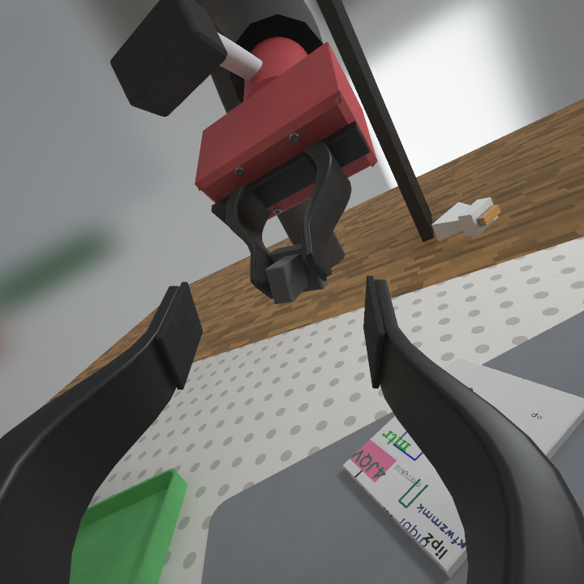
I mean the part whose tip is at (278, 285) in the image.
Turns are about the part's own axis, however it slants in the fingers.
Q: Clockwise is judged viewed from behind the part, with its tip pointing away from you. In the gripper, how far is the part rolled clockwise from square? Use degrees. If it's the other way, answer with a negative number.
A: -13
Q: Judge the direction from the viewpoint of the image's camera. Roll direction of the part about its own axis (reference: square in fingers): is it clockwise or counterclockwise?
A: clockwise
